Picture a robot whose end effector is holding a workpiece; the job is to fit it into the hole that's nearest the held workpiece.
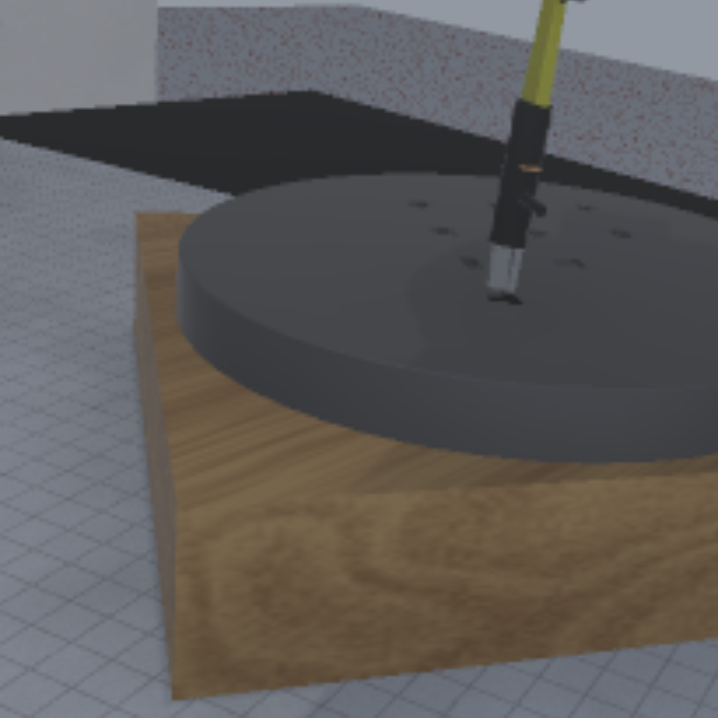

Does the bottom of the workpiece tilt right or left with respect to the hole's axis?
Left

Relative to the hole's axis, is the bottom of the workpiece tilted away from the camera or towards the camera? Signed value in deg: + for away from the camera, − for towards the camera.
-3

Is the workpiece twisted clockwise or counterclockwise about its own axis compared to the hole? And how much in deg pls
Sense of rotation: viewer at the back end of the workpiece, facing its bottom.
Can't tell exactly from this view: somewhere between 40° clockwise and 23° counterclockwise. A closer look or another angle would help.

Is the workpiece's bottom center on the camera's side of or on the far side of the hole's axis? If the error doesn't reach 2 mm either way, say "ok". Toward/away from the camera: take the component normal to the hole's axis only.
ok

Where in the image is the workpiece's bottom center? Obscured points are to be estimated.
[498, 287]

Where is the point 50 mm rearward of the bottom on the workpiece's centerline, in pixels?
[551, 16]

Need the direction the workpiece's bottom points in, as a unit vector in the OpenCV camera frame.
[-0.19, 0.95, 0.25]

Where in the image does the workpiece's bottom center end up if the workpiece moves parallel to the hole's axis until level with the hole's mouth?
[497, 298]
